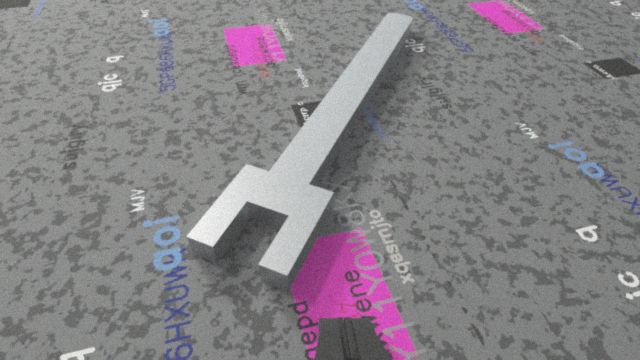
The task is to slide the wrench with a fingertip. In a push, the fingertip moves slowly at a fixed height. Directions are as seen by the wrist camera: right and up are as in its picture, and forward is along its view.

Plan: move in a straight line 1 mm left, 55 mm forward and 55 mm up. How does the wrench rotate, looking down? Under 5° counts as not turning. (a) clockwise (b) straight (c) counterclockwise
b
